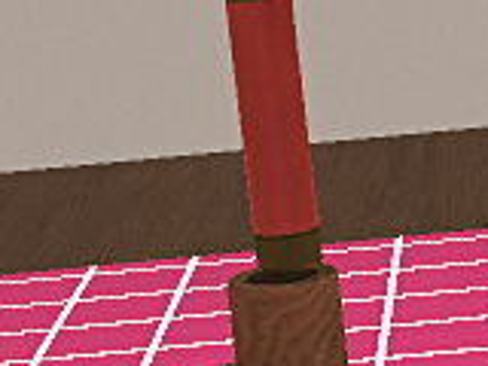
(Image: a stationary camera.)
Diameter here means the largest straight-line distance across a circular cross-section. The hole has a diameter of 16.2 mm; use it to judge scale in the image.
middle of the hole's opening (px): (282, 275)
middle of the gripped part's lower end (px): (290, 265)
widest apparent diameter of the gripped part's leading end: 56 px
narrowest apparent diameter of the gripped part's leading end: 13 px
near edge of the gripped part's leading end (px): (291, 272)
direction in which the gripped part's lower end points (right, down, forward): [0.09, 0.97, 0.21]
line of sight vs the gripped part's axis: 77°
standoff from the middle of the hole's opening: 2 mm
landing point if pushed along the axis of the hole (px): (291, 275)

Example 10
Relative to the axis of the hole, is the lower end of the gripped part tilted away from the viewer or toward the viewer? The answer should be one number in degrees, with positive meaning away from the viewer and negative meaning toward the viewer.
0

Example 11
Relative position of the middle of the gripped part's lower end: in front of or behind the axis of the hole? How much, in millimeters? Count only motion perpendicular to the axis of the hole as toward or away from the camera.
Can't tell exactly from this view: somewhere between 3 mm in front and 10 mm behind. A closer look or another angle would help.

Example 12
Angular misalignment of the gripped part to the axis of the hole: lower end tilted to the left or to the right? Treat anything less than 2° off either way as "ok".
ok
